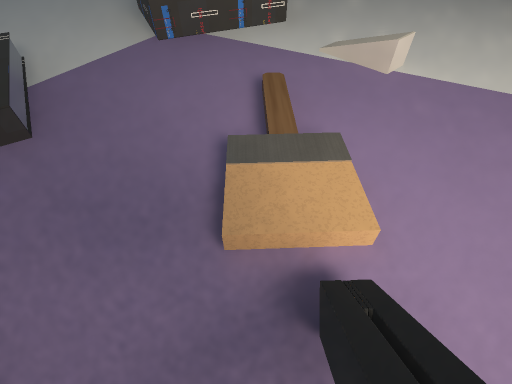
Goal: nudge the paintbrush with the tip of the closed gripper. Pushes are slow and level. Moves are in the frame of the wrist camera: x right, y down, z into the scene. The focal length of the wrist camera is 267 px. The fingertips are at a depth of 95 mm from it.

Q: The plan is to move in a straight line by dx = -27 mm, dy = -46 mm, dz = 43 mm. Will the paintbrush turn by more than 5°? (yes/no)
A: yes

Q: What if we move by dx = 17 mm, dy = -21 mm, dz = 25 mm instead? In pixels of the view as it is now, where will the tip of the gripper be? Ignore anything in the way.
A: [365, 238]

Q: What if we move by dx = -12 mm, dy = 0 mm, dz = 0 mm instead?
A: [310, 308]
